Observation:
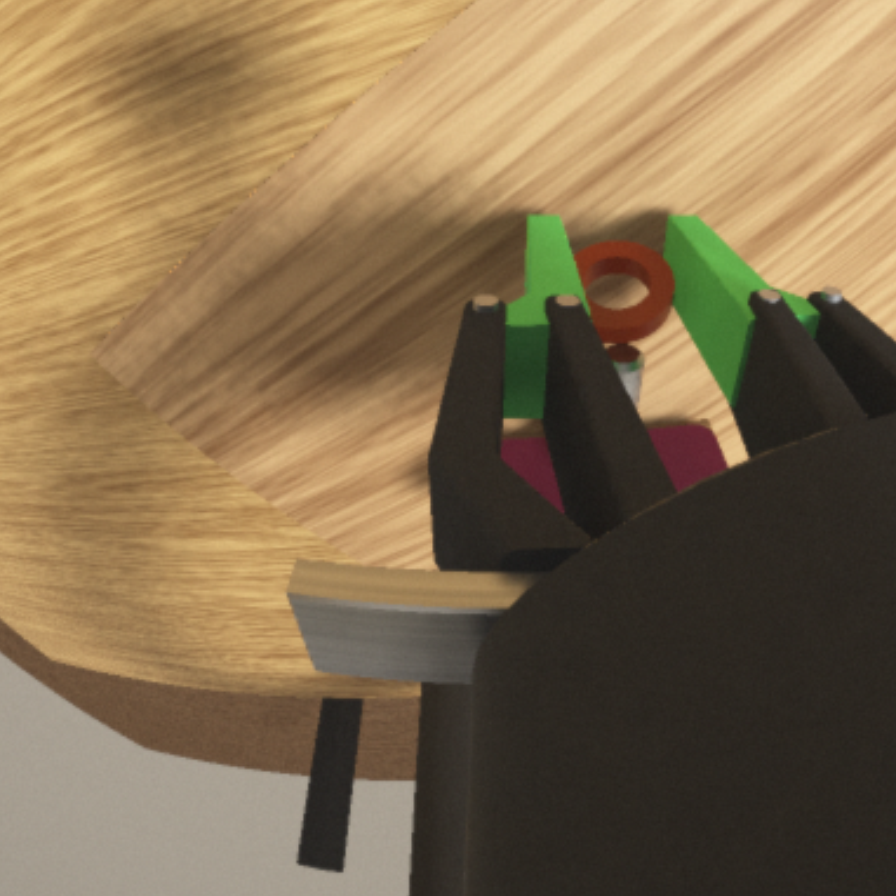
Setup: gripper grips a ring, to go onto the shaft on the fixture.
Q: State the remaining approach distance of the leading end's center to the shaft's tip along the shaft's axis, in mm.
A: 4.9 mm

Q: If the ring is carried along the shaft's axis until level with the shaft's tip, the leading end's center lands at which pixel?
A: [615, 313]

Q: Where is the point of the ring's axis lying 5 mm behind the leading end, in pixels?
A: [616, 286]

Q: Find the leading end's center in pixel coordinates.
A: [616, 298]

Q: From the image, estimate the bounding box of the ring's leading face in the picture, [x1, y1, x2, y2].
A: [560, 257, 672, 344]

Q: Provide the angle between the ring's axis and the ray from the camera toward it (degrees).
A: 39°

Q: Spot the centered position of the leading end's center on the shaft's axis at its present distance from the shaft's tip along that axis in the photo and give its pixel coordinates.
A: [624, 337]

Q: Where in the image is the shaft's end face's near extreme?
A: [621, 363]

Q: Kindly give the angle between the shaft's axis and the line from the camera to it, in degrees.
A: 52°

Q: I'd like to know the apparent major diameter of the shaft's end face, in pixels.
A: 33 px

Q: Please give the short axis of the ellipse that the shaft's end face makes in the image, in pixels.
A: 20 px

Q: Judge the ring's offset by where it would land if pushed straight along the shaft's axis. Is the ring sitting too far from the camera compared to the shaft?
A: Yes

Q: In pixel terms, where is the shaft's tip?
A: [622, 353]

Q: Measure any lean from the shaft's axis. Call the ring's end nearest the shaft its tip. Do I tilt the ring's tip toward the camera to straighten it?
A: Yes.

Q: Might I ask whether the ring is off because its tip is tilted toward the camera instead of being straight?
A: No
